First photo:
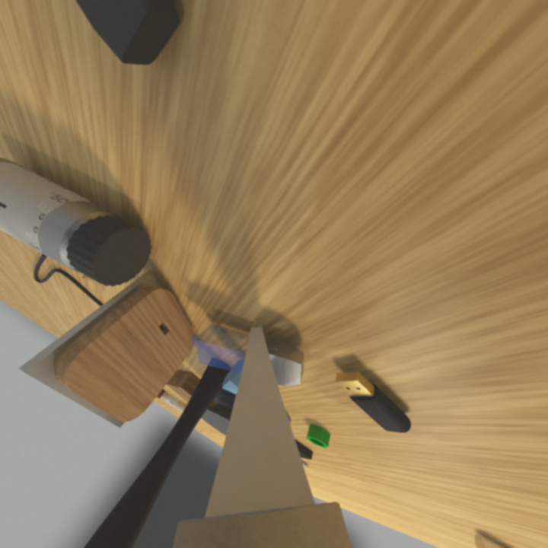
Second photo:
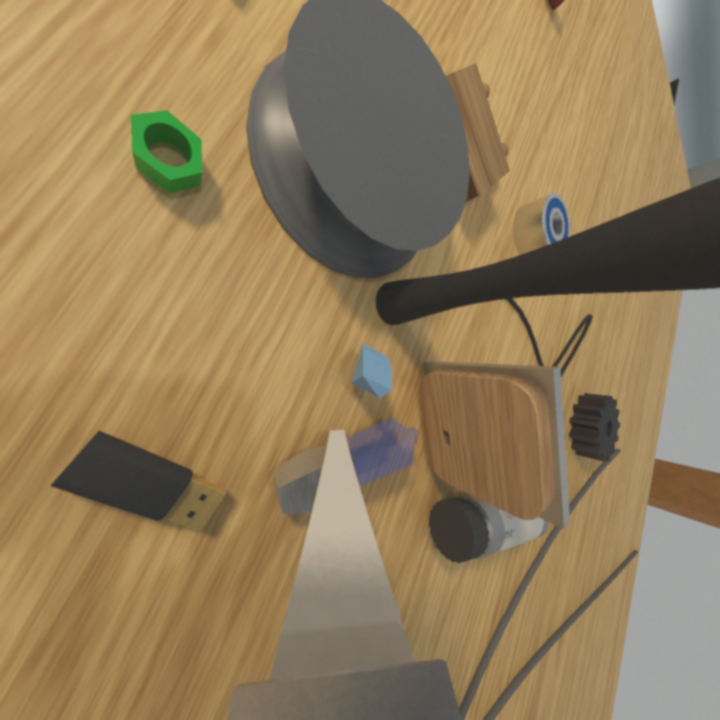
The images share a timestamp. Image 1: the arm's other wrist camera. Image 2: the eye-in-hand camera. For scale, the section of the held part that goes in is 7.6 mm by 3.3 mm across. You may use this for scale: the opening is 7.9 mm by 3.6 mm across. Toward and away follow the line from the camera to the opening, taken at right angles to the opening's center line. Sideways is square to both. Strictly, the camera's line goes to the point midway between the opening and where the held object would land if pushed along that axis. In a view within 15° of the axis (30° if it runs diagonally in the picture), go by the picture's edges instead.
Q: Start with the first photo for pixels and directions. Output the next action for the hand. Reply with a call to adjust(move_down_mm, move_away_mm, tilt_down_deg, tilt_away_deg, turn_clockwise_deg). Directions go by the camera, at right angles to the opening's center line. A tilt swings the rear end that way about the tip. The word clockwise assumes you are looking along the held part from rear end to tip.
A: adjust(-0.1, -7.8, 4, -2, -18)
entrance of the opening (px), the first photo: (164, 328)
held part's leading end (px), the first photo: (194, 339)
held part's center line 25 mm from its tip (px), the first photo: (234, 350)
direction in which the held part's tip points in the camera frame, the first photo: [-0.94, -0.12, 0.32]
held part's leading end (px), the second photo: (415, 435)
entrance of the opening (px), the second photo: (446, 439)
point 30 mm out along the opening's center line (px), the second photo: (397, 465)
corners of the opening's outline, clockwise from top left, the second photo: (442, 430), (448, 432), (450, 448), (444, 446)
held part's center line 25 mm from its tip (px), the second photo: (366, 455)
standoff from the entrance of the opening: 15.9 mm
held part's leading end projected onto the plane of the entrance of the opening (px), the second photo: (439, 423)
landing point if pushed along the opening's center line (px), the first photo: (173, 332)
